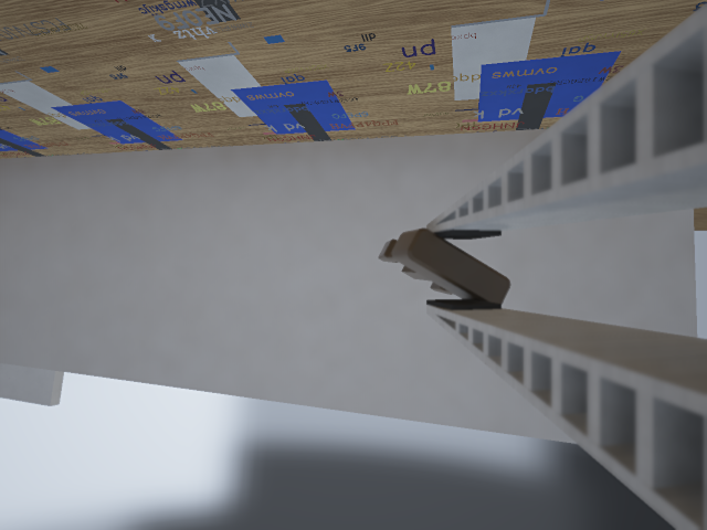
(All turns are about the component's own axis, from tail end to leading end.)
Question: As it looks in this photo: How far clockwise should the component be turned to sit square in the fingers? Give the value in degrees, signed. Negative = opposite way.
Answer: -29

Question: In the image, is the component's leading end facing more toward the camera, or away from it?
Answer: Away

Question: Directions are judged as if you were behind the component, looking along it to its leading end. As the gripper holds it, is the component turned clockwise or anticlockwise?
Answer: Clockwise
